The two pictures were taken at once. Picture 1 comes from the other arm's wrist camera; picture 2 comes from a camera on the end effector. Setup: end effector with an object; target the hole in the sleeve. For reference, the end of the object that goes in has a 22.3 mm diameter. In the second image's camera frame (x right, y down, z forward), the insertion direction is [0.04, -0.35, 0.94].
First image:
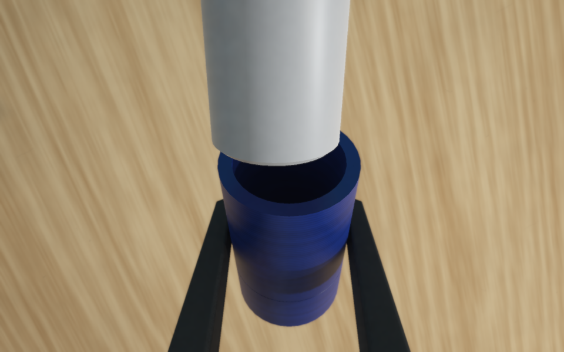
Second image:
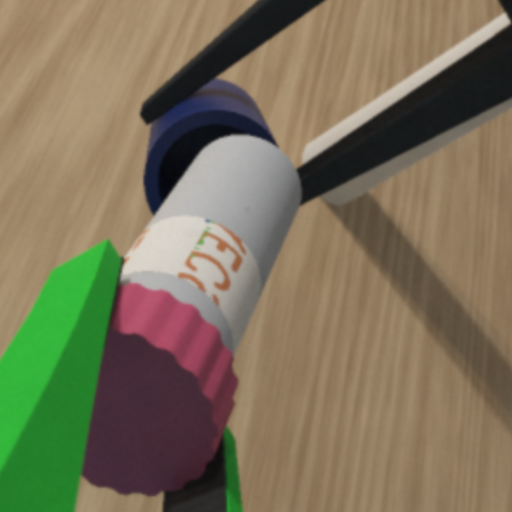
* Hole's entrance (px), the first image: (289, 159)
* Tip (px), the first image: (275, 141)
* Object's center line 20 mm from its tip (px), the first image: (275, 21)
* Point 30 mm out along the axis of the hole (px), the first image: (289, 14)
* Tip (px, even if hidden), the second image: (245, 187)
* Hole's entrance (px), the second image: (214, 181)
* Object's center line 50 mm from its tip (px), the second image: (169, 320)
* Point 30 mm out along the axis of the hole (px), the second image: (221, 221)
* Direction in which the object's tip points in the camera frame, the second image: [0.33, -0.50, 0.80]
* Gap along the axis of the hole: 9.3 mm
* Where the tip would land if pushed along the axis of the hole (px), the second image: (242, 176)
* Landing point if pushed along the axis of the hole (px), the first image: (277, 177)
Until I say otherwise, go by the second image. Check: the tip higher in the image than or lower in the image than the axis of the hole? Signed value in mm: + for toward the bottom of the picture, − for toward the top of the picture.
-1.1
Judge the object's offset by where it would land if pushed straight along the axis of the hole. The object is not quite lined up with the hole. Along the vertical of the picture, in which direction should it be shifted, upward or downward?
Downward
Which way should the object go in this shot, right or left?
It should go left.
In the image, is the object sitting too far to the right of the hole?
Yes
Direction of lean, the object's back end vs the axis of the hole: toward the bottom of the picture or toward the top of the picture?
Down
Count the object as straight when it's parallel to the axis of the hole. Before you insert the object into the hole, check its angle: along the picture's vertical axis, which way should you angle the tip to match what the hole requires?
Down
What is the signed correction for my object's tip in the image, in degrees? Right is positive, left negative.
-17°
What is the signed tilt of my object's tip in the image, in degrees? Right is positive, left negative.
17°
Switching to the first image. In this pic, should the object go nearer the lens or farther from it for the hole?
Farther
